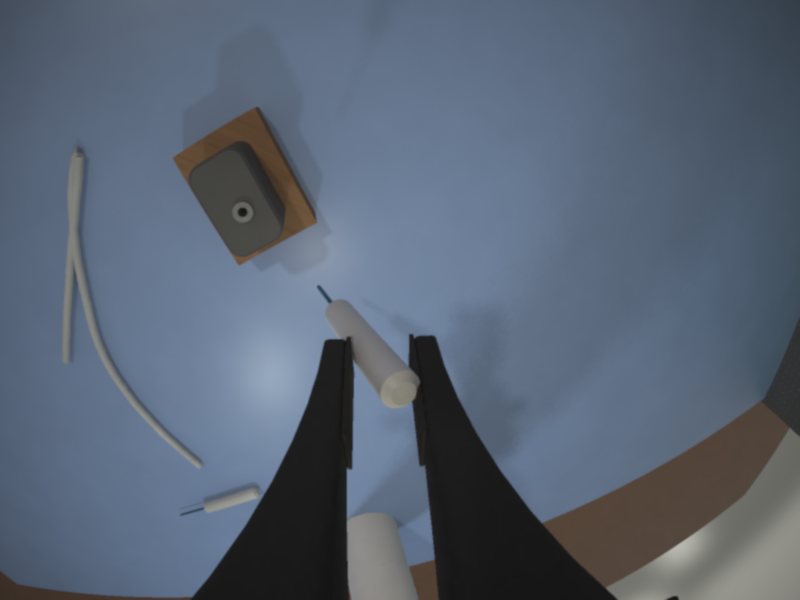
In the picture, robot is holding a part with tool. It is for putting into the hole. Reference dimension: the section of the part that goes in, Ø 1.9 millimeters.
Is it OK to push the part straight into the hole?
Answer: No. Tilt the part's rear end 9° left and 9° away from the camera, pivoting on its tip. Move the part 35.7 mm left and 26.6 mm towards the camera. Then guide it straight in.
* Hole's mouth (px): (242, 212)
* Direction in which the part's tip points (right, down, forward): [-0.40, -0.31, 0.86]
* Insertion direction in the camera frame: [-0.23, -0.45, 0.86]
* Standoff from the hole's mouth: 7.8 mm
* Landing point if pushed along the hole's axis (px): (316, 278)
